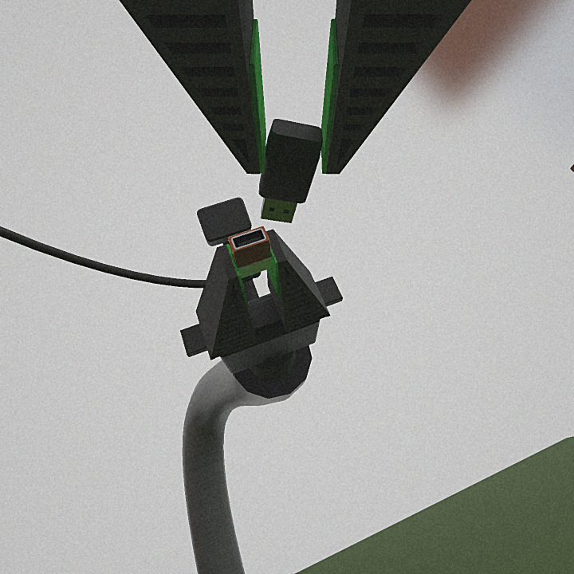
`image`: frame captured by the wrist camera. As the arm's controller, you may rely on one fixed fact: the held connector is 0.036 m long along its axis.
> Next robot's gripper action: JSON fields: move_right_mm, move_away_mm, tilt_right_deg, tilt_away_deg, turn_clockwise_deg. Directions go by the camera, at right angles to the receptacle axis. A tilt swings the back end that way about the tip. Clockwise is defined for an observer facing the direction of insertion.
{"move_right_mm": -11.7, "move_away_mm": -0.9, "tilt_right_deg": -13, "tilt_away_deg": -8, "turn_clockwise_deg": -22}
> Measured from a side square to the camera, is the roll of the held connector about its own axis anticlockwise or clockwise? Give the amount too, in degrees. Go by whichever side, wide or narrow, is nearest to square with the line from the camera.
Anticlockwise, 9 degrees
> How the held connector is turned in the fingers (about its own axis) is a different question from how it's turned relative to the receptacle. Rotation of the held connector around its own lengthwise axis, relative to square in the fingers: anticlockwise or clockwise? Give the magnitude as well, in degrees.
Anticlockwise, 1 degree
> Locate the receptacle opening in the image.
(248, 238)
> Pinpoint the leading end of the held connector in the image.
(276, 217)
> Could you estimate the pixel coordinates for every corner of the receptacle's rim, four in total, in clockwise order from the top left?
(232, 238), (261, 229), (265, 238), (236, 248)
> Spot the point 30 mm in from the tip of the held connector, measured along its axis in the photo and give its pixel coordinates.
(293, 148)
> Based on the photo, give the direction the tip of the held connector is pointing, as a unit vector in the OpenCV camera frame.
[-0.20, 0.55, 0.81]
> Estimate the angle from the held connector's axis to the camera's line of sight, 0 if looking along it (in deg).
46 degrees
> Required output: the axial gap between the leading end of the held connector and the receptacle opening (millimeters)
10.9 mm
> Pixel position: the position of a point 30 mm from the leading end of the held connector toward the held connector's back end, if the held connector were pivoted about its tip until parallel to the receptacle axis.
(272, 158)
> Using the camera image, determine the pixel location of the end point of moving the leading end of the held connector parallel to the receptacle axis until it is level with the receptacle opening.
(277, 233)
